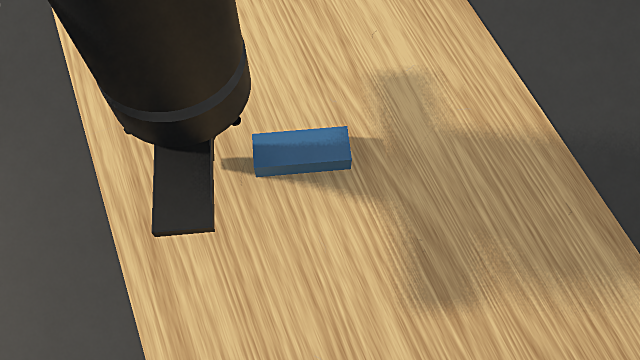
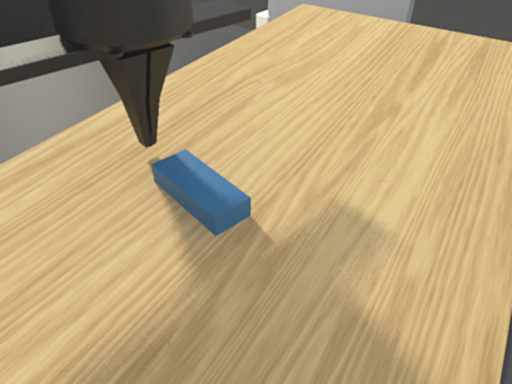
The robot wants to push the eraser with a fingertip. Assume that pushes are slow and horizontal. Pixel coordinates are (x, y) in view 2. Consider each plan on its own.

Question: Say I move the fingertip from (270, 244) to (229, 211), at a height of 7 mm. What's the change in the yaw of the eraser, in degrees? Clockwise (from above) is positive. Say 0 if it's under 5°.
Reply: 0

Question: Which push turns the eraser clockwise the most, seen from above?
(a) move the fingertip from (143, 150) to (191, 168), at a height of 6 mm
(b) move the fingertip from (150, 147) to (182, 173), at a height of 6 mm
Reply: (a)

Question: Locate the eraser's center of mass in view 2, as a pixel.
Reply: (199, 189)

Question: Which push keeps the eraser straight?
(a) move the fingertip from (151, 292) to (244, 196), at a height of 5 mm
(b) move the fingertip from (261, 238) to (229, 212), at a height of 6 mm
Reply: (b)

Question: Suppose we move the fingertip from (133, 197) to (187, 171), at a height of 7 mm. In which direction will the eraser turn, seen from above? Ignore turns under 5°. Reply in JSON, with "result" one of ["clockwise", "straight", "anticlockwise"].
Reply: {"result": "clockwise"}

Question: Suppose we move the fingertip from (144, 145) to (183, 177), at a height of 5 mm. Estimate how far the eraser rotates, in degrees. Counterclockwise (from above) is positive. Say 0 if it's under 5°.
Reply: 0

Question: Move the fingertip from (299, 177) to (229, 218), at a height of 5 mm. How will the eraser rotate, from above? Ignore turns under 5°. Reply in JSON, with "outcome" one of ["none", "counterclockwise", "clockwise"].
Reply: {"outcome": "clockwise"}

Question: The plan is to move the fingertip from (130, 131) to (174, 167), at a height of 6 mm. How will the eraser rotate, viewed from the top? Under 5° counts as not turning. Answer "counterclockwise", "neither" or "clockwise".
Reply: neither

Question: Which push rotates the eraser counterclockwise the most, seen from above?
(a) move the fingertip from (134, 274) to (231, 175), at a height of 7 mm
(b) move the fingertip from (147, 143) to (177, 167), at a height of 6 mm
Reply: (a)

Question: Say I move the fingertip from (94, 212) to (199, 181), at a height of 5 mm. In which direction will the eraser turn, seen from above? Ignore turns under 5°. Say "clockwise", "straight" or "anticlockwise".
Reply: clockwise

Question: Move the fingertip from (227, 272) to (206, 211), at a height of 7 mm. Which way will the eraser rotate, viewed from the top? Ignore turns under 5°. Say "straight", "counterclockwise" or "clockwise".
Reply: straight
